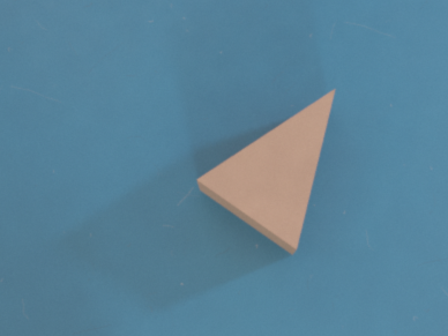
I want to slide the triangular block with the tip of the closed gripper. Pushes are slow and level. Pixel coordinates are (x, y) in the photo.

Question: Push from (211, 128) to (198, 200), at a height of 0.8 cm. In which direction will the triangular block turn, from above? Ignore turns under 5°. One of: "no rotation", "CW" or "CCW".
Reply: CCW
